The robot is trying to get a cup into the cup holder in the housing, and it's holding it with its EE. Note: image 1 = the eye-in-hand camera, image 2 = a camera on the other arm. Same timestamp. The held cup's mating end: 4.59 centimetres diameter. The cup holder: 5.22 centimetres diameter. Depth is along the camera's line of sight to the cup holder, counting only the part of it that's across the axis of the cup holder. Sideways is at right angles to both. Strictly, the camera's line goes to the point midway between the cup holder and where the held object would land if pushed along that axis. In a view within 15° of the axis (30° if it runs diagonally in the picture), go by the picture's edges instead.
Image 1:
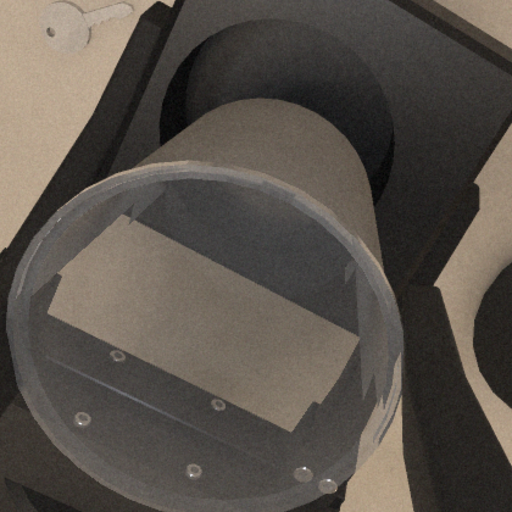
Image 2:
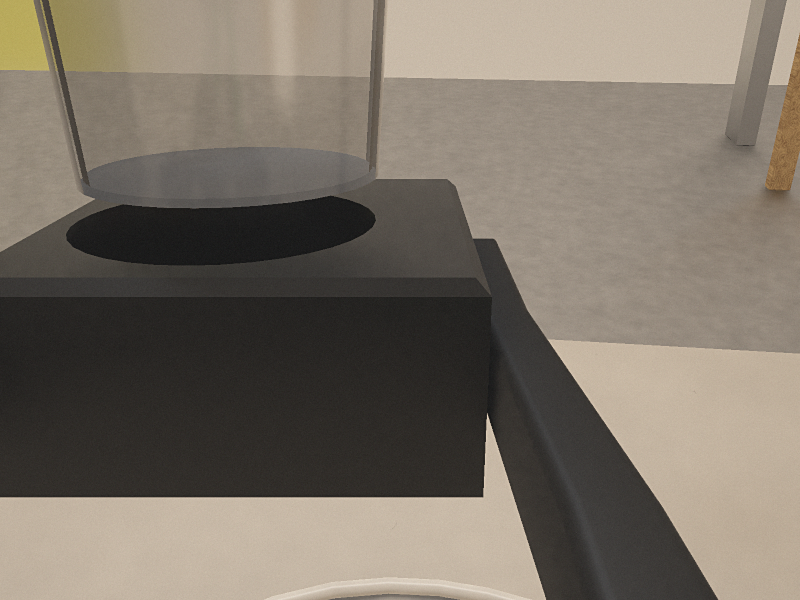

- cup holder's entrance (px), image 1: [276, 143]
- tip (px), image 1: [266, 205]
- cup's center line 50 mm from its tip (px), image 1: [229, 300]
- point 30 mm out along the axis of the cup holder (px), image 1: [259, 183]
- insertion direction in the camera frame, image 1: [0.03, -0.47, 0.88]
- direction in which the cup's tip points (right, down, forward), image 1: [0.03, -0.47, 0.88]
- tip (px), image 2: [233, 174]
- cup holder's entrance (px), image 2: [227, 220]
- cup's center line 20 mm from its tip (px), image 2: [222, 40]
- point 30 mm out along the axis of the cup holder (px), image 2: [212, 40]
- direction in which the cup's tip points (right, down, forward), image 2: [0.00, 0.94, 0.34]
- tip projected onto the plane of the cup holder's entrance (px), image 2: [238, 236]
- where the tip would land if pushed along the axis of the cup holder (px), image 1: [272, 191]

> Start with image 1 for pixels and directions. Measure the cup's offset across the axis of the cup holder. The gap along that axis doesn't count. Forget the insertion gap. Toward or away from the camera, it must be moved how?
Toward the camera

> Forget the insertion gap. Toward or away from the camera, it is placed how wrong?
Too far away from the camera
